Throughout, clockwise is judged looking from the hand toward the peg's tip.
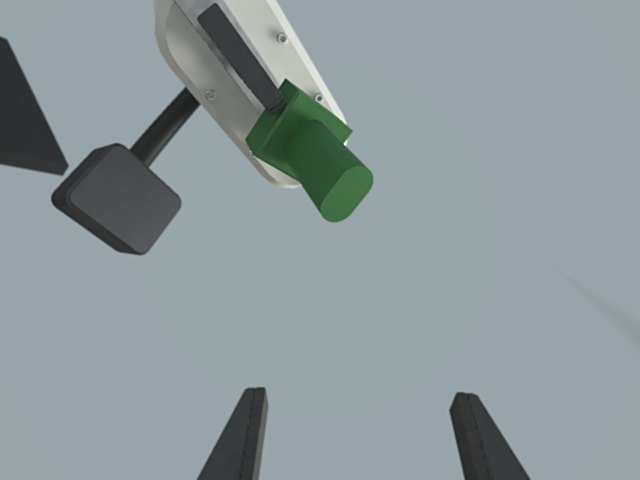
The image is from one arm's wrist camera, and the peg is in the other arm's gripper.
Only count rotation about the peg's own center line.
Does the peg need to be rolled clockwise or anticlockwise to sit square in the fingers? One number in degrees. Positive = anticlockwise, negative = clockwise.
19

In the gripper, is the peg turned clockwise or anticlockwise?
clockwise

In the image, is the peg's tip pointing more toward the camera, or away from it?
toward
